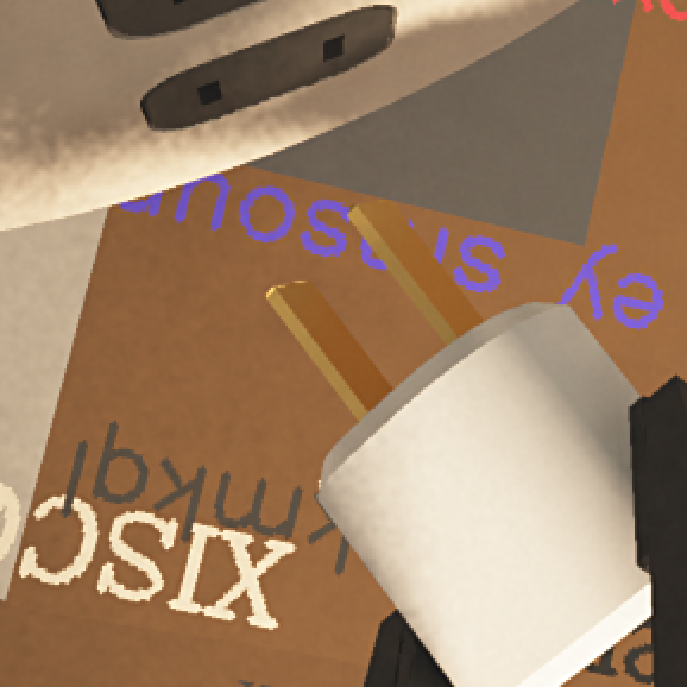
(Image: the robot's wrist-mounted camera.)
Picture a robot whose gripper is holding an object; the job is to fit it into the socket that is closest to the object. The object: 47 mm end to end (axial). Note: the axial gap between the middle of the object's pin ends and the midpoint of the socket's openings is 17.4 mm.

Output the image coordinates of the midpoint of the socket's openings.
(272, 70)
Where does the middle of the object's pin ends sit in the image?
(325, 245)
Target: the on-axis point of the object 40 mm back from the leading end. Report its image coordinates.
(576, 574)
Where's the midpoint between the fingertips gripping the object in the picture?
(564, 527)
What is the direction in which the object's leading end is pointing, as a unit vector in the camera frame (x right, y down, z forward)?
[-0.61, -0.78, 0.15]
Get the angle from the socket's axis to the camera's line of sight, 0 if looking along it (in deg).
75°
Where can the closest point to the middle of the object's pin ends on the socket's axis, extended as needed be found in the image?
(340, 235)
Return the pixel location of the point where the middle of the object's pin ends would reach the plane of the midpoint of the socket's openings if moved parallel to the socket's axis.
(258, 83)
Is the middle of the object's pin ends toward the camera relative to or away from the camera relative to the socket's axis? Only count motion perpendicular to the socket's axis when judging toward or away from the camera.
away
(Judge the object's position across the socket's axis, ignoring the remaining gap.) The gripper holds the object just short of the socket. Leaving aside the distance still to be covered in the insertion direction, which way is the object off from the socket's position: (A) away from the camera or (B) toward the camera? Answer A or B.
A
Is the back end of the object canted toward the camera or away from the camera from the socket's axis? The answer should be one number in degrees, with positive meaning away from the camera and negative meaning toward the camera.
-7
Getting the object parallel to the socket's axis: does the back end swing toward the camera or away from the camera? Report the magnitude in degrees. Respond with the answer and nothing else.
away, 7°
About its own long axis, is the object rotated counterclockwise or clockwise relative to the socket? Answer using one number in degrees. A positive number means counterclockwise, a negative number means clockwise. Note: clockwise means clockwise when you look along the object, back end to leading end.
37
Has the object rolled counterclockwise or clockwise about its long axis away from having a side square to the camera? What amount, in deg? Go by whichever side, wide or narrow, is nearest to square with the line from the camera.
counterclockwise, 30°
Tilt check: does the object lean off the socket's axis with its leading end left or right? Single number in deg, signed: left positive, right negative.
14
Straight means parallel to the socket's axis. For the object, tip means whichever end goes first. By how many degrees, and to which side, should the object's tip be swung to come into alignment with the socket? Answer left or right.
14 degrees, right
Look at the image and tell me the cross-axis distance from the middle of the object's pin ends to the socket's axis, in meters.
0.0030 m
